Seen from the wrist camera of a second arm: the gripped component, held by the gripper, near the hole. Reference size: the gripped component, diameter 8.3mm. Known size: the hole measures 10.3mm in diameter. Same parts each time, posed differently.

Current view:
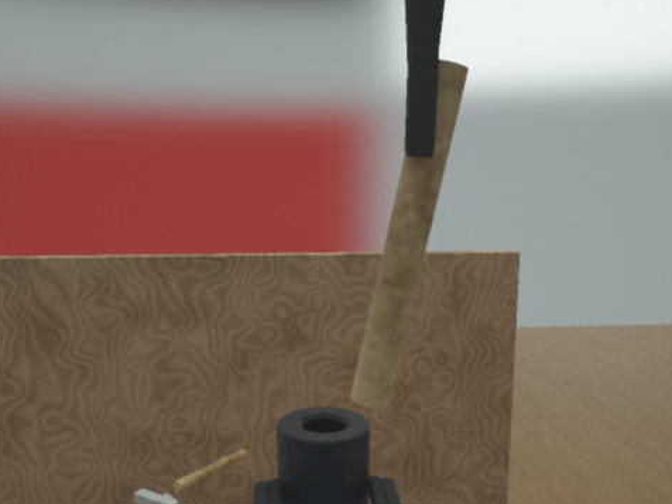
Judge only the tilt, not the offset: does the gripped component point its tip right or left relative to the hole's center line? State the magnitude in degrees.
10.8° left
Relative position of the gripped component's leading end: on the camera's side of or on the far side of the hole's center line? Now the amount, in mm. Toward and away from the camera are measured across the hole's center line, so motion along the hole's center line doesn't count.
11.4 mm to the camera's side

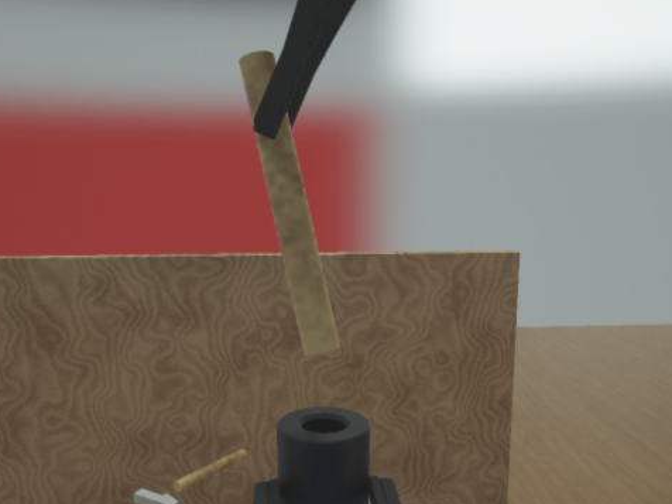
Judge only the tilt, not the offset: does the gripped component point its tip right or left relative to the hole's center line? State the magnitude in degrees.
13.4° right
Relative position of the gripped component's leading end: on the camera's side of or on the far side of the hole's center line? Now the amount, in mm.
1.6 mm to the far side
